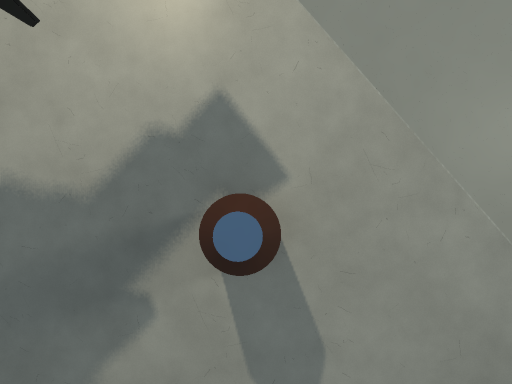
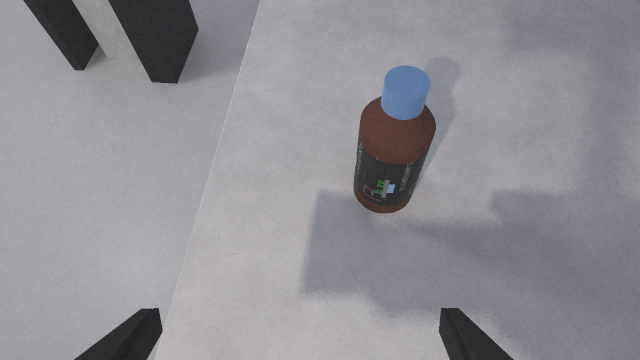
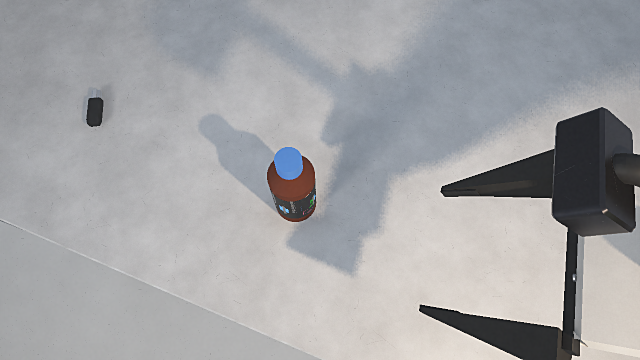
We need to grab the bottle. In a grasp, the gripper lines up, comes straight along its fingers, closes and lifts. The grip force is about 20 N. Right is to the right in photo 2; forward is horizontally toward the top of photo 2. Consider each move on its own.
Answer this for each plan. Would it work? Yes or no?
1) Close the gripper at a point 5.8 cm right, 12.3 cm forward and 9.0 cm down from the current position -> No
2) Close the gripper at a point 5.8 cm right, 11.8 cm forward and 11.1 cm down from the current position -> No
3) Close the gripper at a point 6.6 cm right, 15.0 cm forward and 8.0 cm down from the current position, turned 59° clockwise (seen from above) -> Yes
